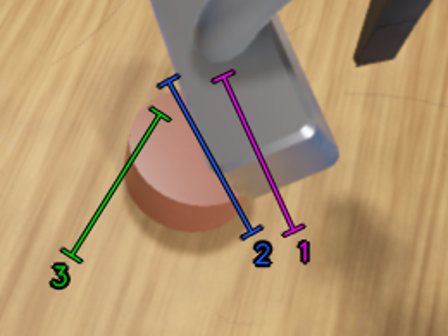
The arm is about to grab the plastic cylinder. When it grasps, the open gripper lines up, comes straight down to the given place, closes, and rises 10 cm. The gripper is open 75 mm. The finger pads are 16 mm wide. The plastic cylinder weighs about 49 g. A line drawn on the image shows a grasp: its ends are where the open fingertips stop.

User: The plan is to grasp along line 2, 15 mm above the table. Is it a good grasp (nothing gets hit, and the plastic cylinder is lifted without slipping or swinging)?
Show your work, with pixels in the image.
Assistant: Open fingertips: (168, 81) and (251, 232)
Way in: clear.
The fingers overlap it by 9 mm from their tips.
Width at the pads: 52 mm
Once gripped, the pads press on it head-on.
Weight: about 49 g
Center of mass: (191, 159), 6 mm horizontally from the middle of where it's gripped
The pads can hold that.
Answer: Yes.
